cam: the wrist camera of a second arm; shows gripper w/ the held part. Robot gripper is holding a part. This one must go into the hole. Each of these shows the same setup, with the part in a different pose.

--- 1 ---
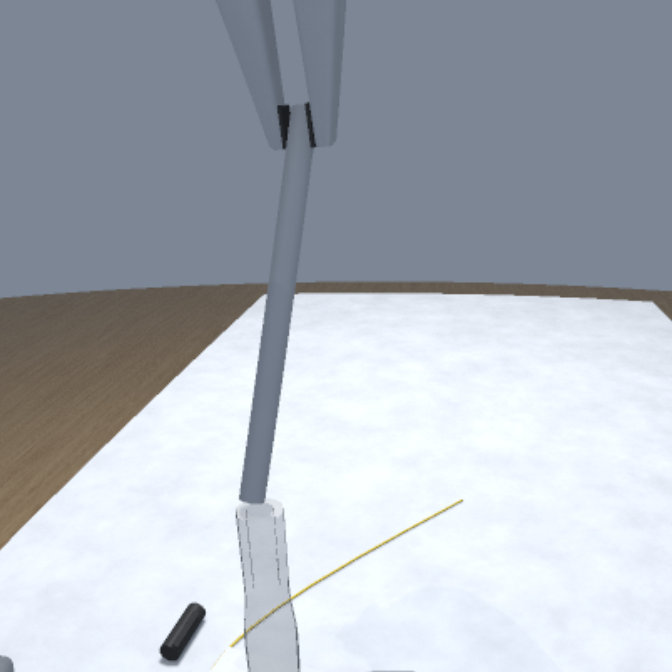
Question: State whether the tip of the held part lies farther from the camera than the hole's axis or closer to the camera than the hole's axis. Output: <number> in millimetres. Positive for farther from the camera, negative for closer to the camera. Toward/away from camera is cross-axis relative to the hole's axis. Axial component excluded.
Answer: 1.2
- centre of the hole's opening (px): (259, 509)
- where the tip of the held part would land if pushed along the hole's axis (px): (252, 508)
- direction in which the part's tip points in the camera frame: [-0.13, 0.97, 0.20]
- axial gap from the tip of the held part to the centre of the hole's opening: 3.2 mm

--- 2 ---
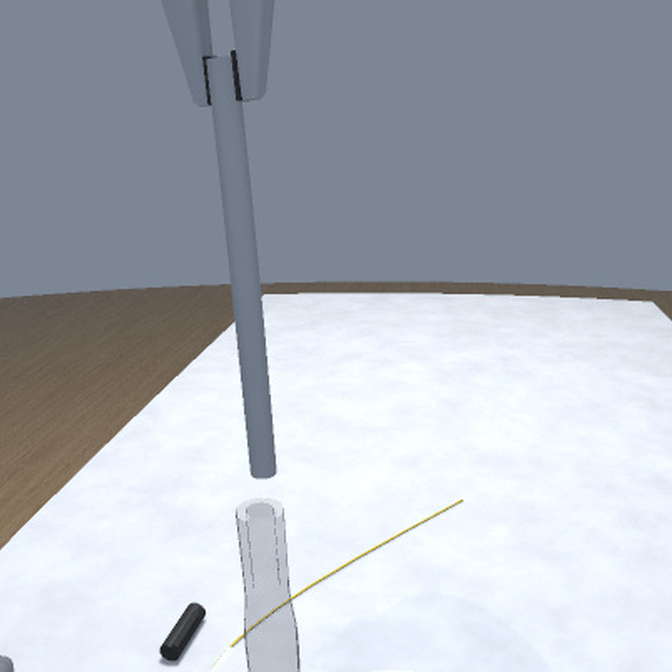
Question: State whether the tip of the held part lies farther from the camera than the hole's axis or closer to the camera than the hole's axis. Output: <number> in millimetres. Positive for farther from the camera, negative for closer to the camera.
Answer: 3.1
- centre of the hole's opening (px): (259, 509)
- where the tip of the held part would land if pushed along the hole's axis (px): (266, 504)
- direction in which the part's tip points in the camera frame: [0.10, 0.90, 0.43]
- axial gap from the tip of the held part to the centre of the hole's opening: 11.6 mm

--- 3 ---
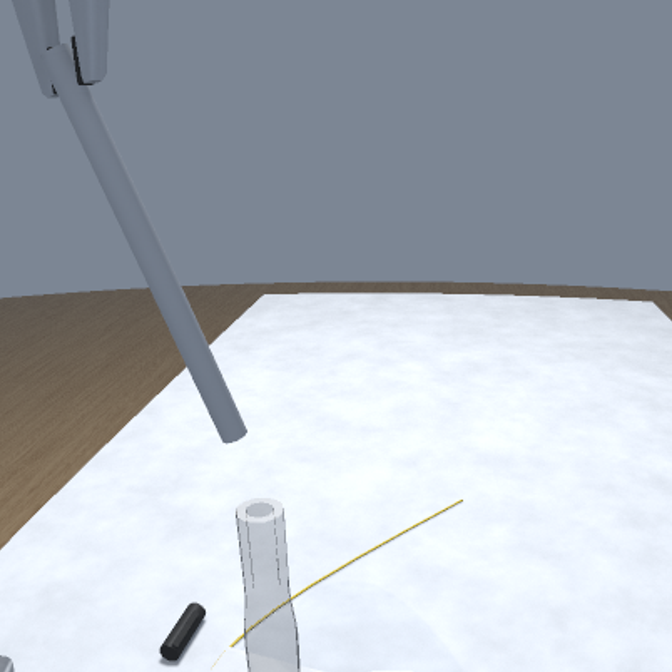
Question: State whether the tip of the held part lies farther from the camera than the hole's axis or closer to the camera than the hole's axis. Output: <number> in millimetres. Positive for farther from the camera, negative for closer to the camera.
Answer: 2.1
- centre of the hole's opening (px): (259, 509)
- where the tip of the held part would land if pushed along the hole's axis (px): (242, 508)
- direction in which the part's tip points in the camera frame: [0.39, 0.82, 0.41]
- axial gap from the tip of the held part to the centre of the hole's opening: 26.0 mm

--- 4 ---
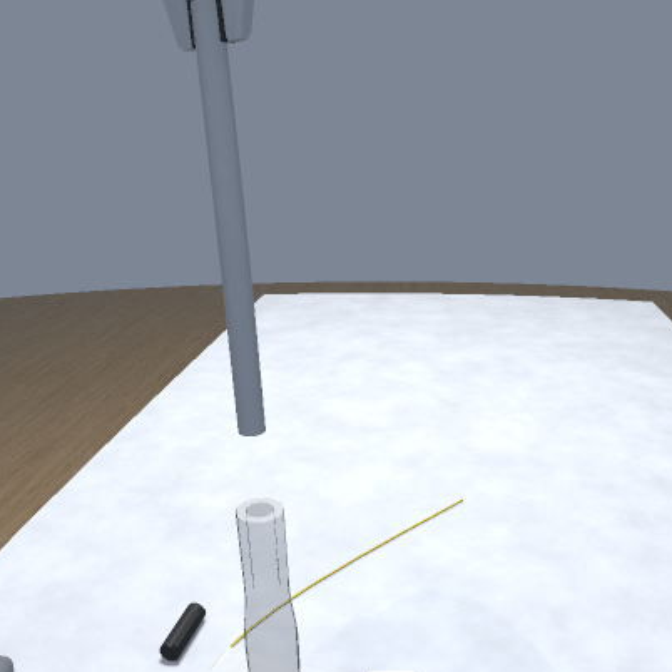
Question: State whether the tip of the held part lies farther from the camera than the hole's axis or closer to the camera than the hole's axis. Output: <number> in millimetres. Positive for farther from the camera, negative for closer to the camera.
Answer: 0.0
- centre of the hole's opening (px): (259, 509)
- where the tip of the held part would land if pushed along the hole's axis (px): (259, 509)
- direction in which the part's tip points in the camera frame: [0.10, 0.90, 0.43]
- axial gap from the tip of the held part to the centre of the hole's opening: 28.0 mm

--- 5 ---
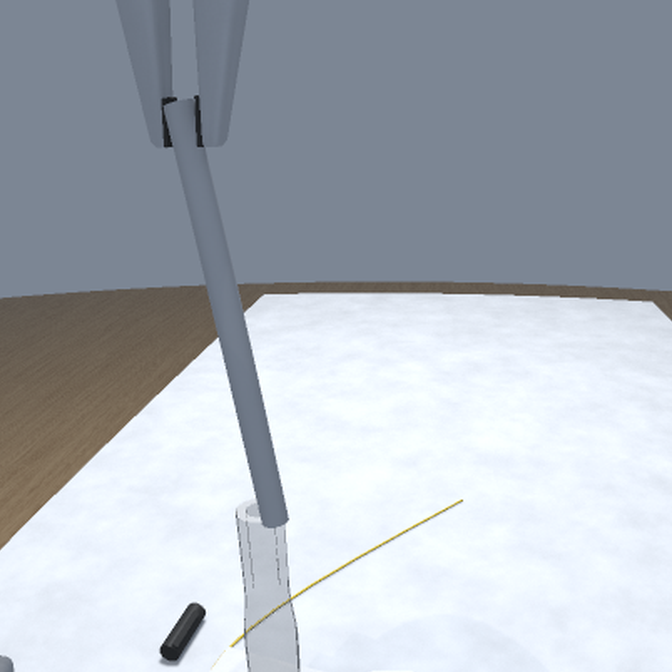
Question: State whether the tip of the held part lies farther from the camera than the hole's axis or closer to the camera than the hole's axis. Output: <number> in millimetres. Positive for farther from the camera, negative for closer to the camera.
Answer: -10.8
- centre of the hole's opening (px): (259, 509)
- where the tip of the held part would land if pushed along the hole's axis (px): (275, 526)
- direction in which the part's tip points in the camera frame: [0.22, 0.92, 0.33]
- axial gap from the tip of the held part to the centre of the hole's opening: 1.8 mm

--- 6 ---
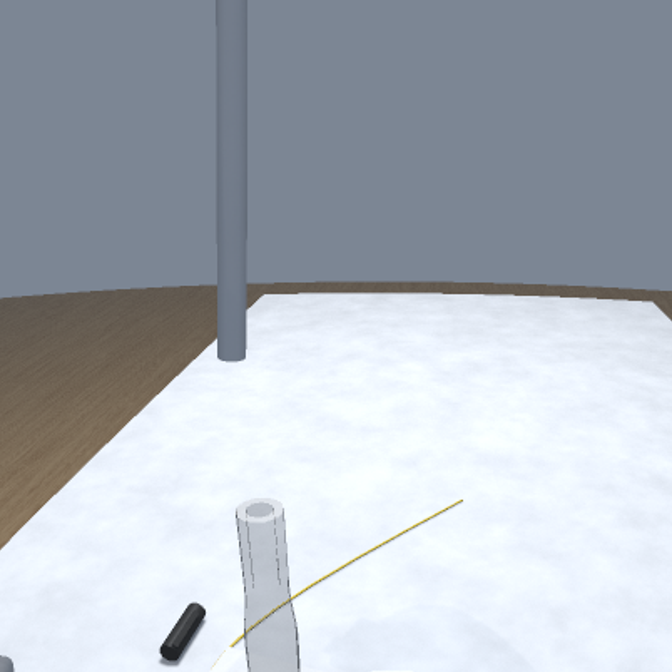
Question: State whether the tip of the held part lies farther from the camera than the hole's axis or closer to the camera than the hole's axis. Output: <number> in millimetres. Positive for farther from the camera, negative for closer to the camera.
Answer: 2.5
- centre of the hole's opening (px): (259, 509)
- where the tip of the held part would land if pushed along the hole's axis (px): (247, 507)
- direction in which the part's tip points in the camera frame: [0.00, 0.90, 0.44]
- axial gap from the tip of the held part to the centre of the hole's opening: 51.2 mm

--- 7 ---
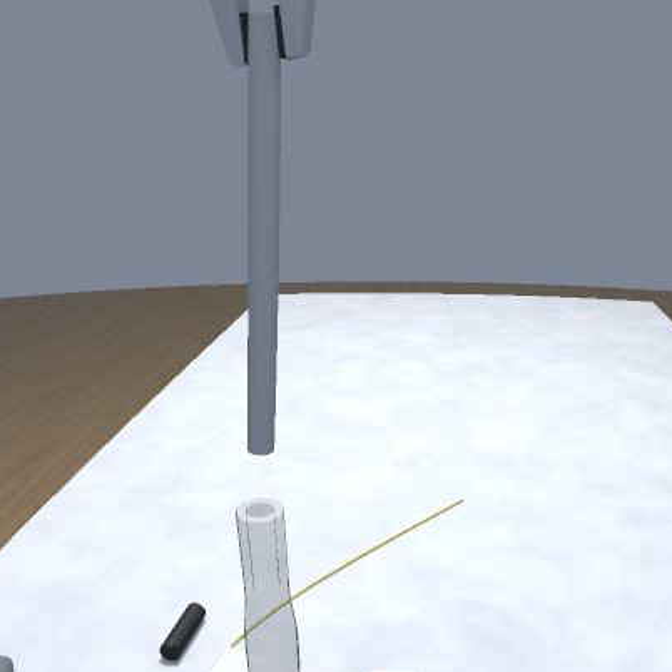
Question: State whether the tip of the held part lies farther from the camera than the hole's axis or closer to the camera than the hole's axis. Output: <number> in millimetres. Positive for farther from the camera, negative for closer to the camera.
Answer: -0.6
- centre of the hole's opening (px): (259, 509)
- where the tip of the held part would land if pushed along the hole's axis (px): (266, 510)
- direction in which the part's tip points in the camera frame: [0.01, 0.88, 0.48]
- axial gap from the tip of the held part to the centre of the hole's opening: 22.0 mm

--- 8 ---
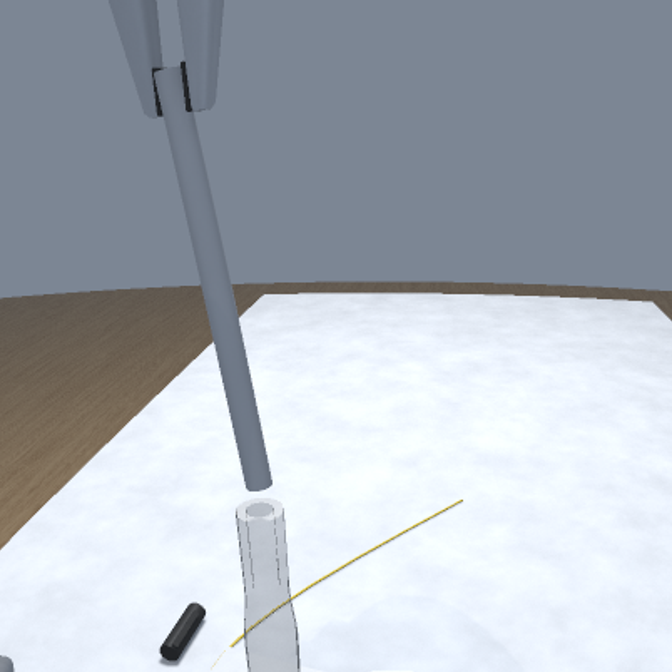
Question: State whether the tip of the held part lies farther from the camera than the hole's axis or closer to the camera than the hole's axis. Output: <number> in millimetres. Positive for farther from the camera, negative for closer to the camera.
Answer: -3.9
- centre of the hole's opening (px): (259, 509)
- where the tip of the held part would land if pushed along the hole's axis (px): (262, 515)
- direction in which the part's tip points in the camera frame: [0.21, 0.91, 0.35]
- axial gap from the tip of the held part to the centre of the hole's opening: 11.1 mm
